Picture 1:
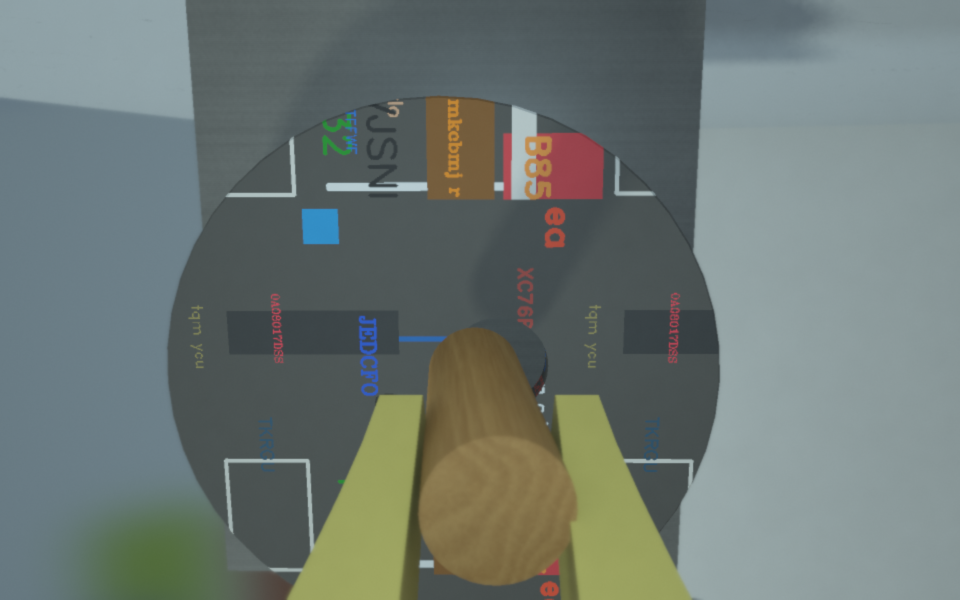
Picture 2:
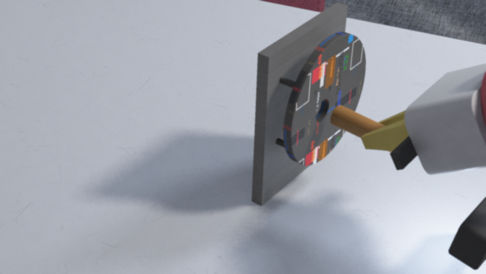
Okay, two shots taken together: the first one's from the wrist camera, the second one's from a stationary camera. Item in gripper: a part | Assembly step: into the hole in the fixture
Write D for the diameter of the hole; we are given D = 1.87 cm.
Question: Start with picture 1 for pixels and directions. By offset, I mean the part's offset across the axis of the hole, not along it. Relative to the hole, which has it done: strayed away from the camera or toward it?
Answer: toward
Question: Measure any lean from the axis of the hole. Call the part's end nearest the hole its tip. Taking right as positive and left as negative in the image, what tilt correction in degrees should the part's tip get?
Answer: 4°
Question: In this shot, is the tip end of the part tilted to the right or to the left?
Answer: It's tilted to the left.
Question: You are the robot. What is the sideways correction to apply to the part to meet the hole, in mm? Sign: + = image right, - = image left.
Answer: +4.3 mm
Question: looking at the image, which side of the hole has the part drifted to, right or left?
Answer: left
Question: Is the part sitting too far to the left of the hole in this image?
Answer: Yes
